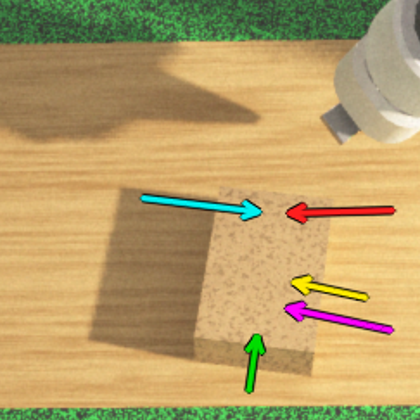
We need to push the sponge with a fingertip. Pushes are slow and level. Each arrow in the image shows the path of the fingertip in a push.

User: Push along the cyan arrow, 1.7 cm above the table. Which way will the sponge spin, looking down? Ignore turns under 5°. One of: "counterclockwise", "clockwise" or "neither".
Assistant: clockwise
